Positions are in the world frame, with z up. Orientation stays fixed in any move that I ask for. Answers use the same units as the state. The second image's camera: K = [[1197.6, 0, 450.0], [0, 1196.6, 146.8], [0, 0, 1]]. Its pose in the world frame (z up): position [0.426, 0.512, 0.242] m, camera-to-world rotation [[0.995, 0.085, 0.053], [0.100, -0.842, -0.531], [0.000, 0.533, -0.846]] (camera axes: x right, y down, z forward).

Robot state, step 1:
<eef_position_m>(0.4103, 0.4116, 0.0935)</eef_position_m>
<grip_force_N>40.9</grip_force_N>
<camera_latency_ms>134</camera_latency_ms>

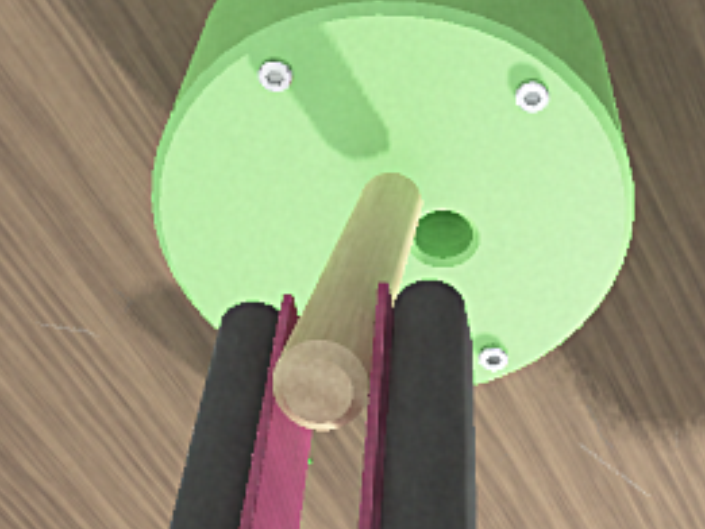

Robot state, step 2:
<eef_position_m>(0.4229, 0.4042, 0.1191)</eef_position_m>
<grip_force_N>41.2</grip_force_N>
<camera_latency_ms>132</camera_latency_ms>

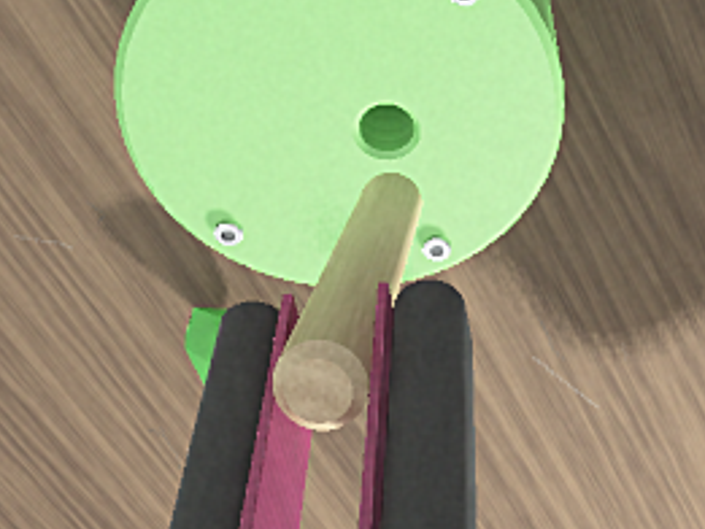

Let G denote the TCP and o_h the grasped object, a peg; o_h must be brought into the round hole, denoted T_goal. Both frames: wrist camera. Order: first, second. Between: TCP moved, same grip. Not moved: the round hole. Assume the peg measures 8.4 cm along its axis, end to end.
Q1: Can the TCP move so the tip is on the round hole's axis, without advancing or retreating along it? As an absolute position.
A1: (0.4207, 0.4007, 0.1191)
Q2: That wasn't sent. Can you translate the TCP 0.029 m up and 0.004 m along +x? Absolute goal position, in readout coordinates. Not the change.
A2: (0.4269, 0.4042, 0.1481)
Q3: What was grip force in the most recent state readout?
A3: 41.2 N
